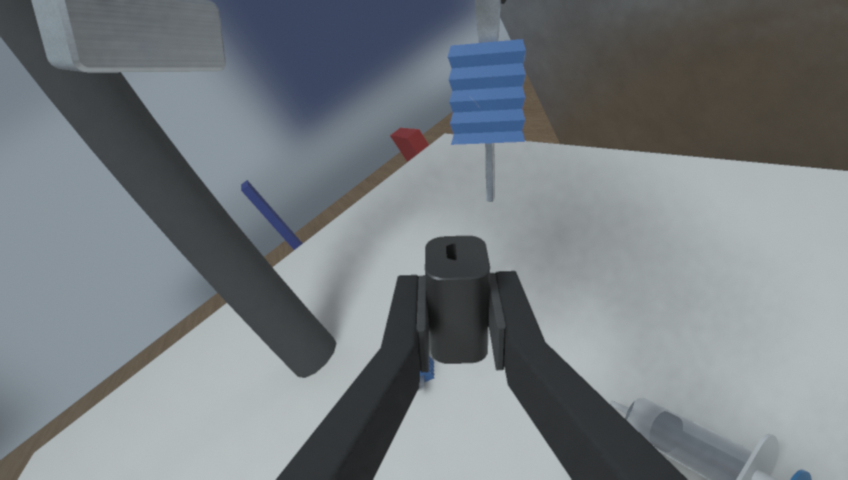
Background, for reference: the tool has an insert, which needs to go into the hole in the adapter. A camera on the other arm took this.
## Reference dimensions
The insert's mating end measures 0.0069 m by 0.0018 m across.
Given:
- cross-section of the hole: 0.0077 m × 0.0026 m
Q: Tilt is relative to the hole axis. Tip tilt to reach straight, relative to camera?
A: 17° away from the camera.
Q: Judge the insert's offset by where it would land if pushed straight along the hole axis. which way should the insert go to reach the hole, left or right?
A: left
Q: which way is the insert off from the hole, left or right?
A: right
